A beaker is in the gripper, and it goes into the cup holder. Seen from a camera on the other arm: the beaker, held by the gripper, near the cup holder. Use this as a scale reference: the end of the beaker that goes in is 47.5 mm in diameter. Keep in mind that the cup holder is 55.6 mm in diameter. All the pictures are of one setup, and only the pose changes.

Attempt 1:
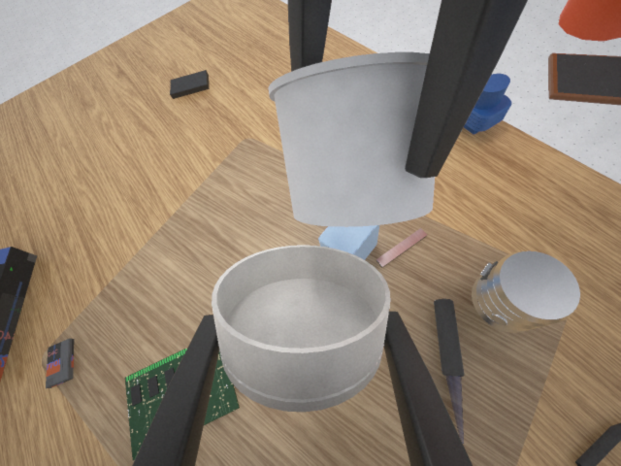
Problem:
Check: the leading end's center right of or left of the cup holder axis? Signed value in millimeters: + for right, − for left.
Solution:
19
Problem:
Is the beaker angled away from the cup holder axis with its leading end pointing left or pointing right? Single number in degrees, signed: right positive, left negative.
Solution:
7
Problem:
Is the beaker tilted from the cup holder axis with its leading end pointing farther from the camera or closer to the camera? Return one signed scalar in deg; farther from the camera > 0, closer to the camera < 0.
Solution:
-8
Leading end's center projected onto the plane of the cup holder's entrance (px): (355,262)

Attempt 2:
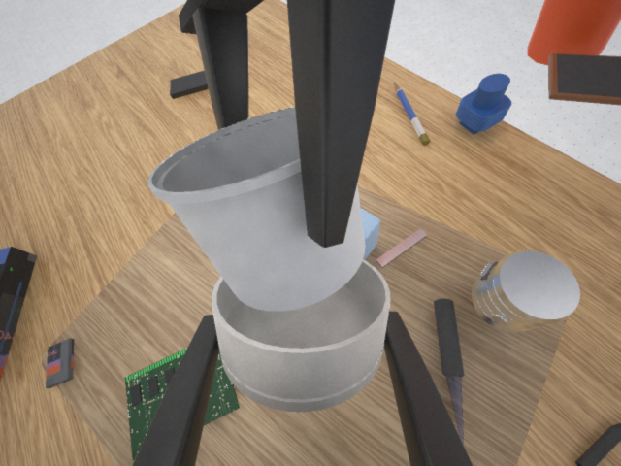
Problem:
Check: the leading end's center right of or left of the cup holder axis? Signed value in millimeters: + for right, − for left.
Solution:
-2
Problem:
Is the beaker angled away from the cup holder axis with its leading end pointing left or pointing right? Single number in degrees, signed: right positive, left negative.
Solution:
16
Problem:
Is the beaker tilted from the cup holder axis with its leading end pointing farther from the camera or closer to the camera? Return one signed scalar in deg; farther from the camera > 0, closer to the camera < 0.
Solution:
11
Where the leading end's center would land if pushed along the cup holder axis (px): (296,275)
